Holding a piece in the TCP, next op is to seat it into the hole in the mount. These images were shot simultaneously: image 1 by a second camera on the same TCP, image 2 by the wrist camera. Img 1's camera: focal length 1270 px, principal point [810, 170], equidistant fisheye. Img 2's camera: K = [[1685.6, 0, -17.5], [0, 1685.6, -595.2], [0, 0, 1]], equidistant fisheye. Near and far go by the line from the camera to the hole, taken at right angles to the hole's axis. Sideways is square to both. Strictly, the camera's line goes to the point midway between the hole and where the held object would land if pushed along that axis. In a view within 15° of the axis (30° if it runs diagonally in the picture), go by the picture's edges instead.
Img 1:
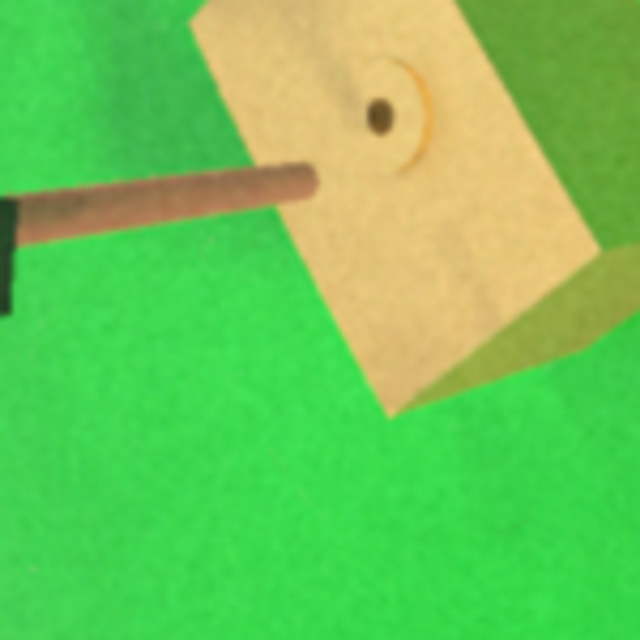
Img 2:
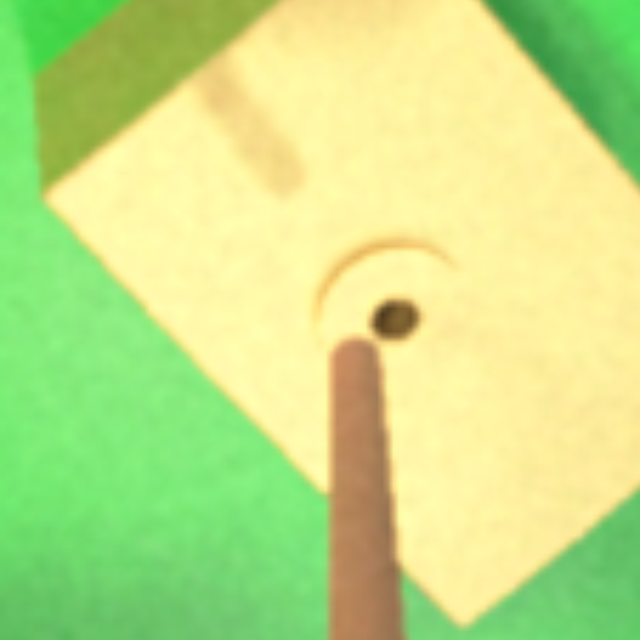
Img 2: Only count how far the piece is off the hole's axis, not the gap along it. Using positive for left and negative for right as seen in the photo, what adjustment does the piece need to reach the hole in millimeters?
-4.3 mm
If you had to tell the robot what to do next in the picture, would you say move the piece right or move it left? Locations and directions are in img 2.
I'd say move it right.
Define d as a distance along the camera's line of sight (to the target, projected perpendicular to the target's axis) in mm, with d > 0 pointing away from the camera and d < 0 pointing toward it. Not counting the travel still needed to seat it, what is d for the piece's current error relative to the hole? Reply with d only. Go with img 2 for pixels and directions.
-8.6
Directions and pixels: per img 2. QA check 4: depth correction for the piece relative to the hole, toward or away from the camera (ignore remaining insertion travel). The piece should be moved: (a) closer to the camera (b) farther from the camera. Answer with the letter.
b
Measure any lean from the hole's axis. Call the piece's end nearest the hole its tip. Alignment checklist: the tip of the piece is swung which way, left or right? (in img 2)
right
